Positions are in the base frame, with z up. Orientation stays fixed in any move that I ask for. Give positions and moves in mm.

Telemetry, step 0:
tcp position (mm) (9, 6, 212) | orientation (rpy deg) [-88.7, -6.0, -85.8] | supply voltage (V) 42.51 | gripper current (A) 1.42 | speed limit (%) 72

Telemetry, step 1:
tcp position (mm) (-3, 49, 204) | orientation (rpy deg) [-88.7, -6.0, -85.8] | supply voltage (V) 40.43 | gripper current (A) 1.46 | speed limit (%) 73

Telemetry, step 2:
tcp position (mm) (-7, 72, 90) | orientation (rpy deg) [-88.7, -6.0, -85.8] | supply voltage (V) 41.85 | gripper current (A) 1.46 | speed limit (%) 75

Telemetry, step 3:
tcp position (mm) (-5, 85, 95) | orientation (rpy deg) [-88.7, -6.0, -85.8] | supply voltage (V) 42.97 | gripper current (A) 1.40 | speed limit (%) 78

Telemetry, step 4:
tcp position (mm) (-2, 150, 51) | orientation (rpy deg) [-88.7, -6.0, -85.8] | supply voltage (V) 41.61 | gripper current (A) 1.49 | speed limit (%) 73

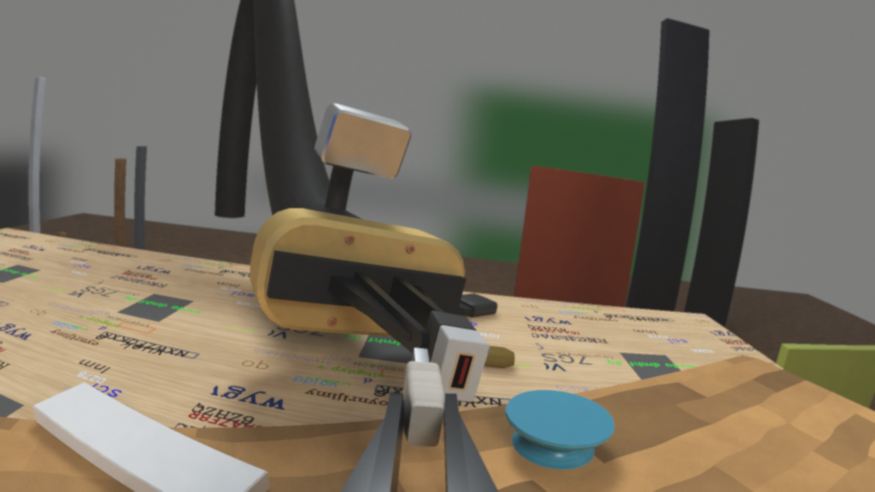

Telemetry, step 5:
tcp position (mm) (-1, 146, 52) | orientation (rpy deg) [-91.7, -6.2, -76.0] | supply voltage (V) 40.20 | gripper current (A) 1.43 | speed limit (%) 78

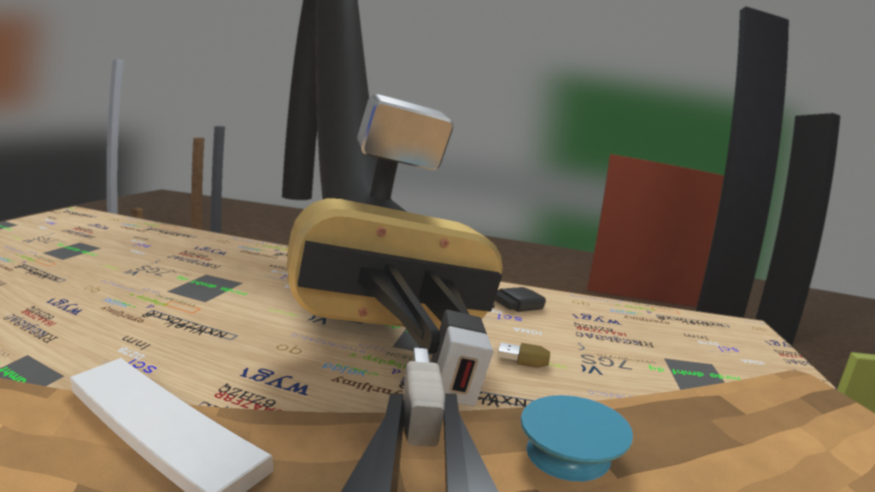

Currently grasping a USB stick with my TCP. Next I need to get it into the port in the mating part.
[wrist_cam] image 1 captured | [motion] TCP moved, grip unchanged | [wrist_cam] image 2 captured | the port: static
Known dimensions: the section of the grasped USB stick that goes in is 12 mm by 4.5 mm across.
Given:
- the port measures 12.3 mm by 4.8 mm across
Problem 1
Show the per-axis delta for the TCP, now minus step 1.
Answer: (2, 97, -152)
